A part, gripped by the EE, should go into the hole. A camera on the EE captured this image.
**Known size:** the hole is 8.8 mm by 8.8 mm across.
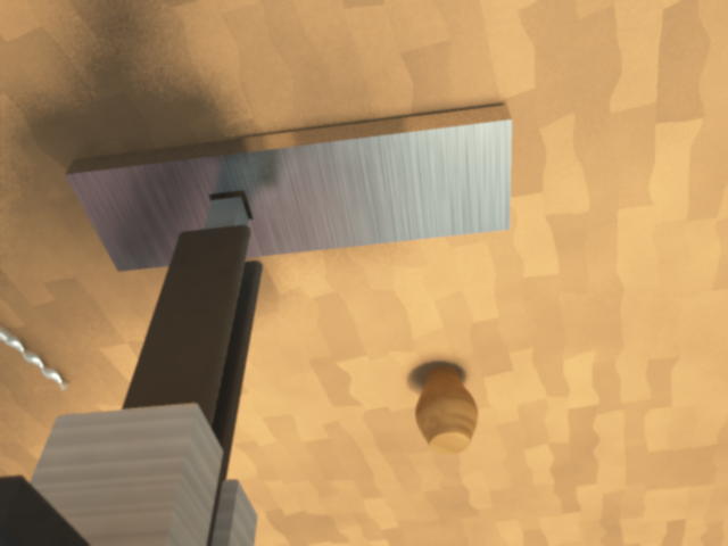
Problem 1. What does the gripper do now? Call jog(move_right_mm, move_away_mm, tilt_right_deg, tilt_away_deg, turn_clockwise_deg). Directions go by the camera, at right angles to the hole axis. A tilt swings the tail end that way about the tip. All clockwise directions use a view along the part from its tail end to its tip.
jog(0.1, 0.1, 0, 0, 0)
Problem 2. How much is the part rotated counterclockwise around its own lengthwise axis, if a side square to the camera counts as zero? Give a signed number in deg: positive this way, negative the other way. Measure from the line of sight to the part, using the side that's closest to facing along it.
27
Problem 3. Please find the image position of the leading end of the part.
[230, 210]
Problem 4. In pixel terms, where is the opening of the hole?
[231, 206]
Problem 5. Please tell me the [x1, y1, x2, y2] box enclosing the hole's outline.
[210, 191, 252, 221]
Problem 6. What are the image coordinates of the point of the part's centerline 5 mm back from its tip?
[227, 222]
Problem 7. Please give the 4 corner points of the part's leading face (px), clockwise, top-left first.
[211, 200], [240, 196], [248, 220], [220, 223]
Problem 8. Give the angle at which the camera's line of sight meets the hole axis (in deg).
39
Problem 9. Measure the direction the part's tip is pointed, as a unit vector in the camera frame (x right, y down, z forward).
[0.00, -0.68, 0.73]
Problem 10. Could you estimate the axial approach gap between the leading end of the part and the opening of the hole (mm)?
1.7
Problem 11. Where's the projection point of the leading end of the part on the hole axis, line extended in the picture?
[230, 210]
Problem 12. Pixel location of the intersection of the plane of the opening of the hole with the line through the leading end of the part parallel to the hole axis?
[231, 206]
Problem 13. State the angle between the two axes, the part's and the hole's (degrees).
0
